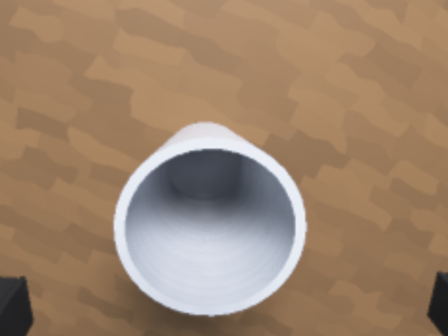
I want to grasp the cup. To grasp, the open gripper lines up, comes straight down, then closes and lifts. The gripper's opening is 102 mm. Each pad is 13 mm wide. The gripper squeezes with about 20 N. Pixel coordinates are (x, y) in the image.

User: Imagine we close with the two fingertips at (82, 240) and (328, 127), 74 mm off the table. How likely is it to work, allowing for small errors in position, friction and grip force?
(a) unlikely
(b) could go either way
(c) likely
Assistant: c
